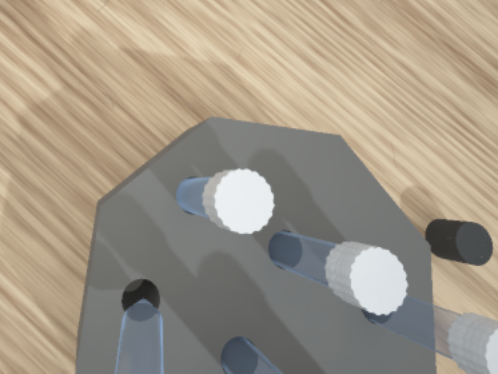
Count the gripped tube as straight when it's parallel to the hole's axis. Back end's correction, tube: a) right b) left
a
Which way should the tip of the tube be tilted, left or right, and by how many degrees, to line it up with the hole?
Left, 8 degrees
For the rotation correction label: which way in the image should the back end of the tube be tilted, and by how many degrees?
Right, 8°
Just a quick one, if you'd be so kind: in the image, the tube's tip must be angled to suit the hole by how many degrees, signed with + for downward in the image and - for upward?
+16°
